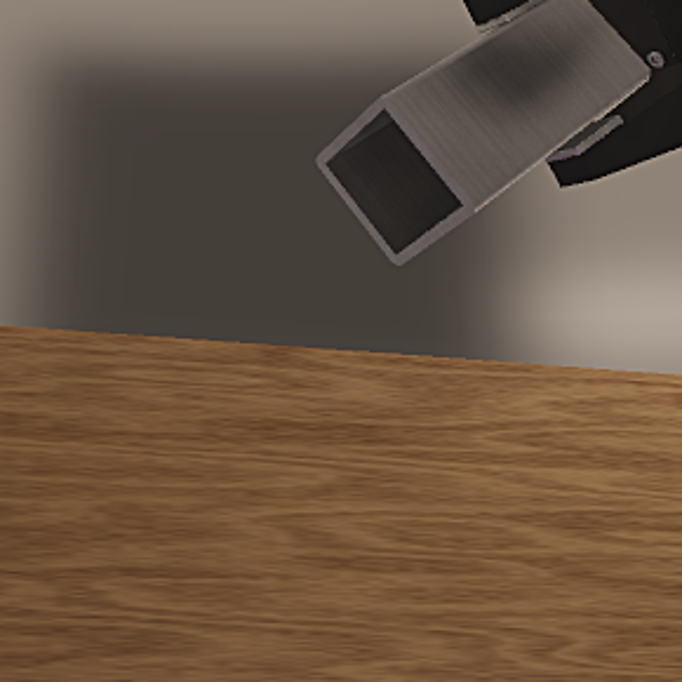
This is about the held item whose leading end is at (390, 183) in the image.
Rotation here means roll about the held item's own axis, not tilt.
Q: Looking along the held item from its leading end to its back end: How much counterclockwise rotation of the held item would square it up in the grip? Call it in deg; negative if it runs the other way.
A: -16
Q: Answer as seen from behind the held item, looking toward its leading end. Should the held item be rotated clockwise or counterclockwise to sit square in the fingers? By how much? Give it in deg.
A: 16 deg counterclockwise
